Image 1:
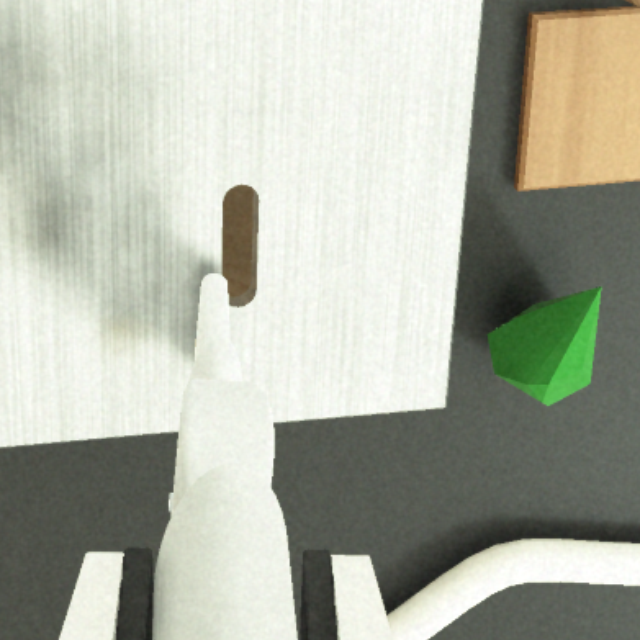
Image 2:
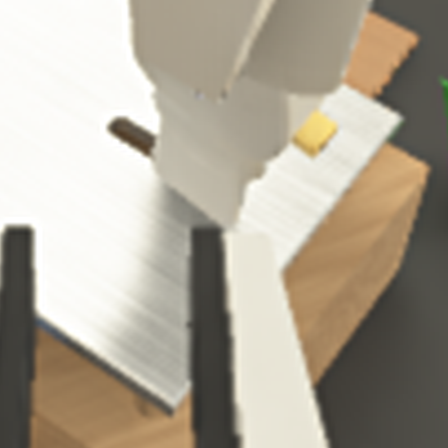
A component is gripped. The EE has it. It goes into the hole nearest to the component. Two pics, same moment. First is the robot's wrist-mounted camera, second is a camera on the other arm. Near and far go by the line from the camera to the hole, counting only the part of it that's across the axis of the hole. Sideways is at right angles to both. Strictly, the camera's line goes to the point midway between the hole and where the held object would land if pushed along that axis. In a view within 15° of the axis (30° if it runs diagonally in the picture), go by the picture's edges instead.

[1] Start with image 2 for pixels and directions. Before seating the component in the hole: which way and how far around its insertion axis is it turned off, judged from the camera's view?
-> clockwise 3°
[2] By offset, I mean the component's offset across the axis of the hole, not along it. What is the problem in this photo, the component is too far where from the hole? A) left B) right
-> B
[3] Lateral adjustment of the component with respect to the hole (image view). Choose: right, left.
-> Left
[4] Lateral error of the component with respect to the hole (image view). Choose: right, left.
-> Right
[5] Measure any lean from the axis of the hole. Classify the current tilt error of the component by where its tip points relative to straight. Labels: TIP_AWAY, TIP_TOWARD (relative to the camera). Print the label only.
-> TIP_AWAY
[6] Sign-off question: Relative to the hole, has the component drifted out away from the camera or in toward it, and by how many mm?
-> In toward the camera, 7.0 mm
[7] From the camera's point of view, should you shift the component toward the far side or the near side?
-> The far side
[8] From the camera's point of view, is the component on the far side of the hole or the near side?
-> The near side
